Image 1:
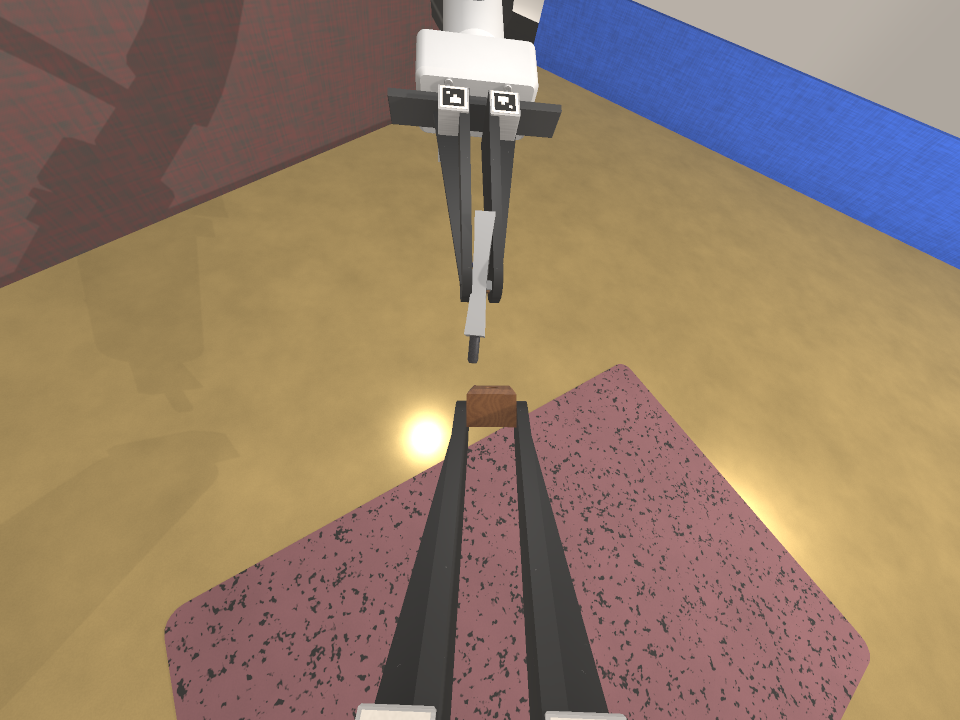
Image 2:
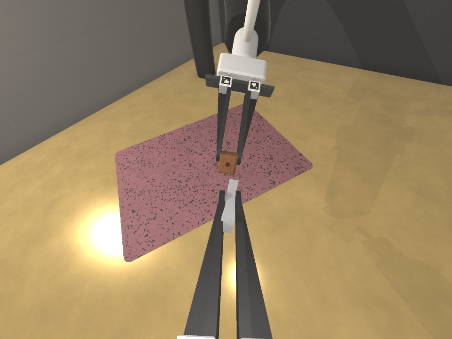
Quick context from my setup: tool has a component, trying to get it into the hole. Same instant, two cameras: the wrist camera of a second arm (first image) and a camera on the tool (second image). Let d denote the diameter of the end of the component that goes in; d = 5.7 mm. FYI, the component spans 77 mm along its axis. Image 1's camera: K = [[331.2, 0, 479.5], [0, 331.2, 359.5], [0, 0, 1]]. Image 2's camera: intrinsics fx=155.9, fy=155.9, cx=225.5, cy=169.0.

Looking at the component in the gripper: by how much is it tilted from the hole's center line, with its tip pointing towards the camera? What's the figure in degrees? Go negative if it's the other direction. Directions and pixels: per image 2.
-1

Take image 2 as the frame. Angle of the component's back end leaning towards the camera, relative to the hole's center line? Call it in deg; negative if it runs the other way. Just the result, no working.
1

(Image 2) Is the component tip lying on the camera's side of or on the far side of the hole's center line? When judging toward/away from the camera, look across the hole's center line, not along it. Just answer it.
far side

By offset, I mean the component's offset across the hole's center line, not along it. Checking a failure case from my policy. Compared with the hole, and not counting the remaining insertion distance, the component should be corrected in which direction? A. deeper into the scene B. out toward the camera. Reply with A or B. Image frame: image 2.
B

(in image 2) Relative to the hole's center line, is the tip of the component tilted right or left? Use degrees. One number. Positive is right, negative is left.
5
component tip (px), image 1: [472, 363]
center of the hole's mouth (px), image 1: [491, 387]
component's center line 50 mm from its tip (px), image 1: [480, 269]
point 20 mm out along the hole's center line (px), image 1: [491, 346]
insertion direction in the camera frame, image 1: [0.00, 1.00, 0.00]
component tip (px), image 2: [233, 179]
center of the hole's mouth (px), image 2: [227, 164]
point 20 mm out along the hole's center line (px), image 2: [227, 171]
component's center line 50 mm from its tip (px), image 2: [230, 204]
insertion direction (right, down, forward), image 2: [0.03, -0.42, 0.91]
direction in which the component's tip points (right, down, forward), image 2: [0.12, -0.40, 0.91]
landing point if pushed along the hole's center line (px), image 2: [233, 175]
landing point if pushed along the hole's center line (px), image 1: [472, 384]

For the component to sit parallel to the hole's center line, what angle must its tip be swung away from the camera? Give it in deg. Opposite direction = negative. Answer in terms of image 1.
0
